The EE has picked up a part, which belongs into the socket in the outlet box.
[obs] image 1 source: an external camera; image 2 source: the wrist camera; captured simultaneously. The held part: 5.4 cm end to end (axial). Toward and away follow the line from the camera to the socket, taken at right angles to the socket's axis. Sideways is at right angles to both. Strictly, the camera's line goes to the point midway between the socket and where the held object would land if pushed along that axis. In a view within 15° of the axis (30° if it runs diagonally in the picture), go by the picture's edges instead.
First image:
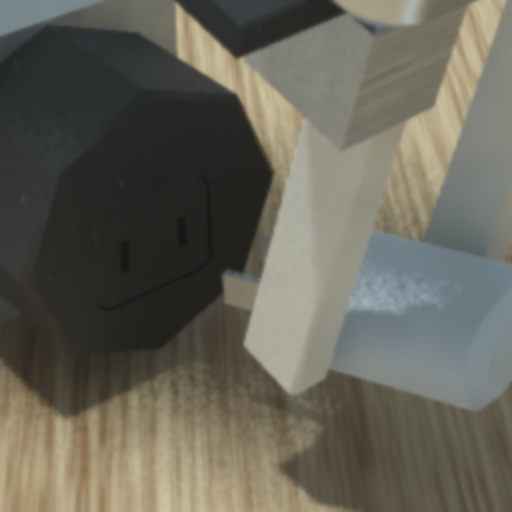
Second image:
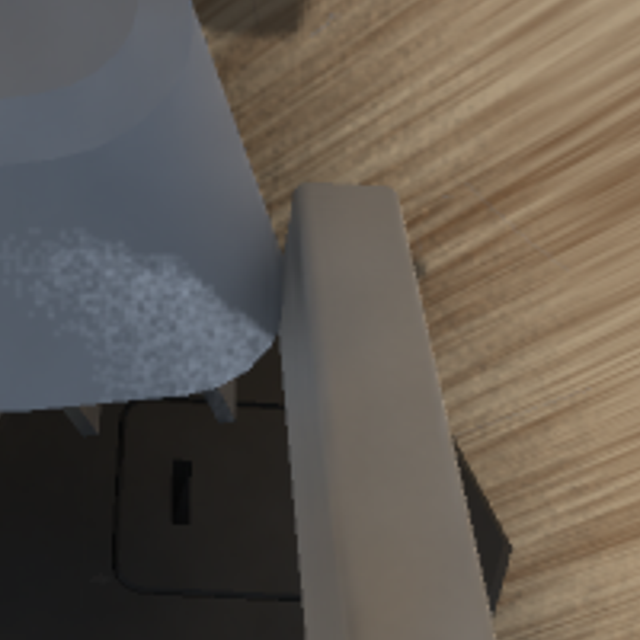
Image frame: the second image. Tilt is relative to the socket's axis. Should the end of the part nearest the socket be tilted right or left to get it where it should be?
left
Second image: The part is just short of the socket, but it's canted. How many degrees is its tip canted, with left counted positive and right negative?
-19°
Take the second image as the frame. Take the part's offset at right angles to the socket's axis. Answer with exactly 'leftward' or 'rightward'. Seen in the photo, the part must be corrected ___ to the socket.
rightward
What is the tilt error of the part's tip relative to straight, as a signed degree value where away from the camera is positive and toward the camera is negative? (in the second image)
+10°
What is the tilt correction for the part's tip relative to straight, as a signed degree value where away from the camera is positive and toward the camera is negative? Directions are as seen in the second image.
-10°
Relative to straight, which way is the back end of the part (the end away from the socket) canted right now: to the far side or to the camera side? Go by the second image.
Camera side
